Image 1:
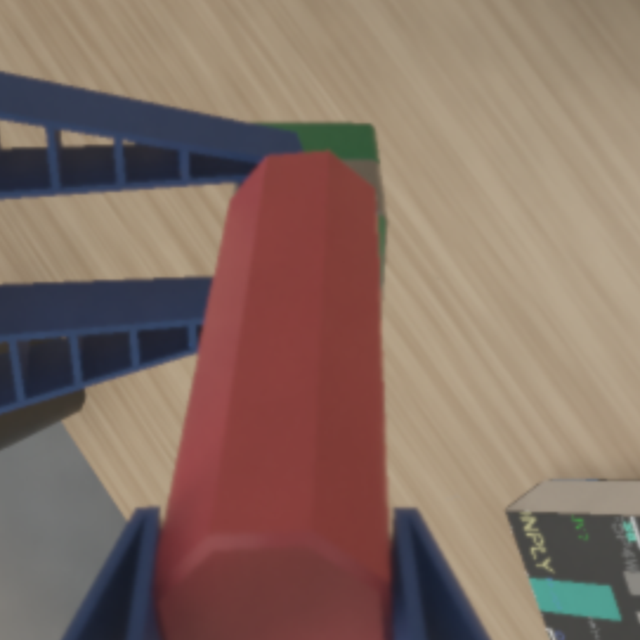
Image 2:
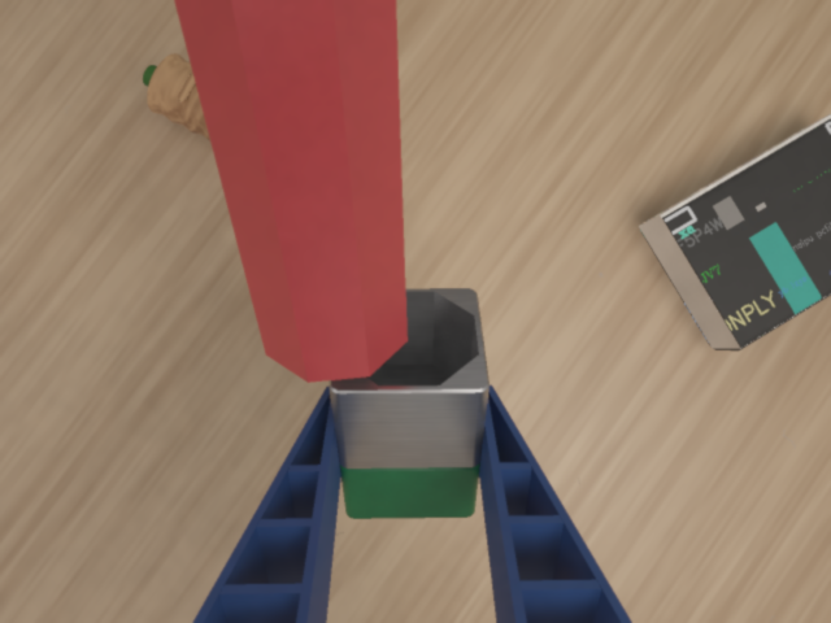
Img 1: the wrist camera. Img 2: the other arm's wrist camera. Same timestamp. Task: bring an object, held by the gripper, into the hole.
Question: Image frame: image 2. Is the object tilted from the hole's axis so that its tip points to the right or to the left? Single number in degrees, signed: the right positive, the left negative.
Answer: 1
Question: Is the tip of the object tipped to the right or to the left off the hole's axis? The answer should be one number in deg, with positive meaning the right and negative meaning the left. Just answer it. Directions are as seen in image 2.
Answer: 1
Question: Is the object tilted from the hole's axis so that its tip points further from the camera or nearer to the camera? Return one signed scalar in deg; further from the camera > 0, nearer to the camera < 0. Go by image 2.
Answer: 2
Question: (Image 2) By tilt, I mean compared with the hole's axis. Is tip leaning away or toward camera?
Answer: away
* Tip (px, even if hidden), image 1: (305, 219)
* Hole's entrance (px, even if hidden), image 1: (307, 281)
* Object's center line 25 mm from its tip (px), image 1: (300, 280)
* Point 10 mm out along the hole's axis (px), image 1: (307, 306)
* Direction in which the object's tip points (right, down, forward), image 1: [0.06, -0.57, 0.82]
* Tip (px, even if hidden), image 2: (336, 331)
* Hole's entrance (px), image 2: (408, 335)
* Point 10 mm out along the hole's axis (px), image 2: (408, 299)
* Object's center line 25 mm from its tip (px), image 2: (323, 235)
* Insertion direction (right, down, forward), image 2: [0.00, 0.75, 0.67]
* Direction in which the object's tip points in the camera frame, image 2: [0.01, 0.72, 0.69]
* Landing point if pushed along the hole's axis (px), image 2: (337, 338)
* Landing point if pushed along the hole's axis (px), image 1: (304, 214)
